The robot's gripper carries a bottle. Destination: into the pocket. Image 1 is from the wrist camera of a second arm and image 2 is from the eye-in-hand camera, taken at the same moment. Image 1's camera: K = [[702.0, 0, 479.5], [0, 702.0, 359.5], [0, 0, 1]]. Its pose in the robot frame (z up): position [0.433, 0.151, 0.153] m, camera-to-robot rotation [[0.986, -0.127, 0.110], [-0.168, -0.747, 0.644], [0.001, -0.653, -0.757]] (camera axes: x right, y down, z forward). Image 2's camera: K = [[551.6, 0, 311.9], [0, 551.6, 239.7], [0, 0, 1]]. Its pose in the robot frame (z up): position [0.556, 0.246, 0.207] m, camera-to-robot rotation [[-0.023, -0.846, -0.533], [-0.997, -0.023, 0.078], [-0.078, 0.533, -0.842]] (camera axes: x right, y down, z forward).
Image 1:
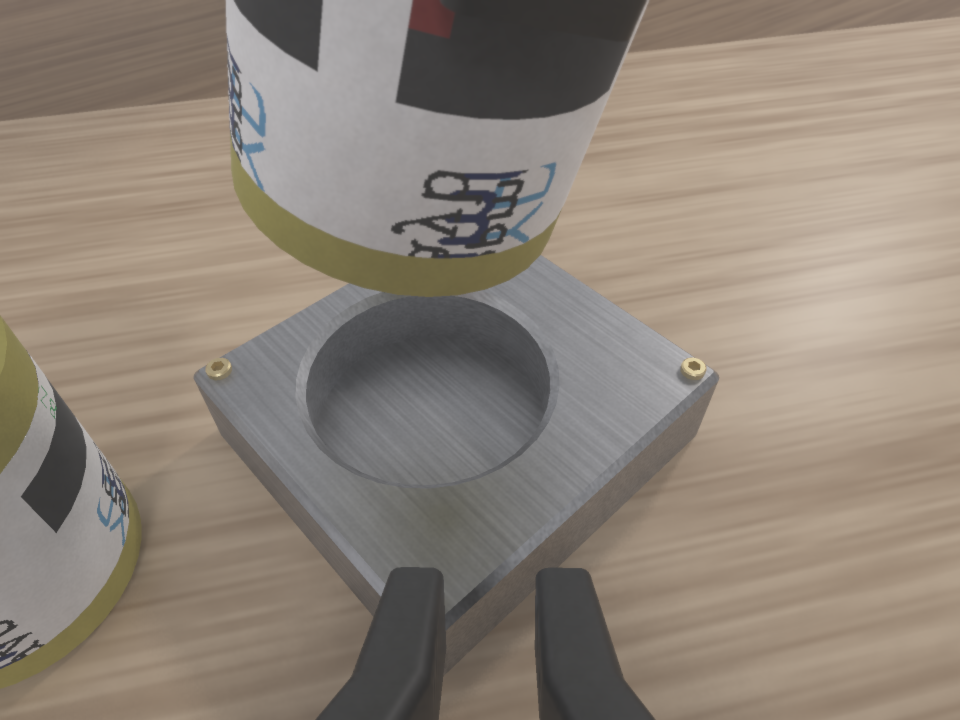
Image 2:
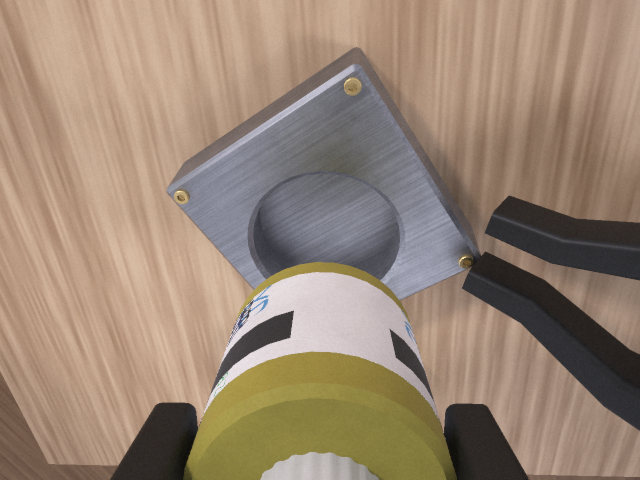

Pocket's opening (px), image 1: [428, 373]
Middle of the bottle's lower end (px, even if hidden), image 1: [398, 189]
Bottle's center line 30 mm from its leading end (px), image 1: [430, 23]
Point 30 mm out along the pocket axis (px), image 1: [420, 280]
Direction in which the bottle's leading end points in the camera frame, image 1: [-0.24, 0.62, 0.74]
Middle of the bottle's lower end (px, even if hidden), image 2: [322, 342]
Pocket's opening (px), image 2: [325, 243]
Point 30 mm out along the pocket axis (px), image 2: [320, 289]
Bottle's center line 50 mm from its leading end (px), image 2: [320, 452]
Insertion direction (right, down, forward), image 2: [0.08, -0.53, 0.84]
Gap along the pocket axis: 54.0 mm
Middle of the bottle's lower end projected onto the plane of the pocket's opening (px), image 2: [331, 248]
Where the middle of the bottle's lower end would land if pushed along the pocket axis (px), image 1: [418, 382]
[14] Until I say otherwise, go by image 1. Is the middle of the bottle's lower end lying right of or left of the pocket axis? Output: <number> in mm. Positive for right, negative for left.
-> -2.4
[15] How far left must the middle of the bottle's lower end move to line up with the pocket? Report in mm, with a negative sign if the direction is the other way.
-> -2.4
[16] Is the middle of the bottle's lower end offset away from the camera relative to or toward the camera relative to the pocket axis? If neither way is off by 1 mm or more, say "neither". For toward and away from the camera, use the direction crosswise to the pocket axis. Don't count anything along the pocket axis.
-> Toward
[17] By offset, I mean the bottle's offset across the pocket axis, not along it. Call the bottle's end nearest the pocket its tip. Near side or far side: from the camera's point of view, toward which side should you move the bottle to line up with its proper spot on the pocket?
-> Far side
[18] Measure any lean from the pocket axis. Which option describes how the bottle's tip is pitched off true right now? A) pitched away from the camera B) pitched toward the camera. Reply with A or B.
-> A
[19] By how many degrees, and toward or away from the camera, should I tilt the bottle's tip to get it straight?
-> 3 degrees, toward the camera.
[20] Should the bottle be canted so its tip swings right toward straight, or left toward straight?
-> Right
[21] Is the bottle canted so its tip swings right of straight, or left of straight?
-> Left
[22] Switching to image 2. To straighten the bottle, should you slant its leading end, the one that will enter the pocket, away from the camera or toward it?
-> toward
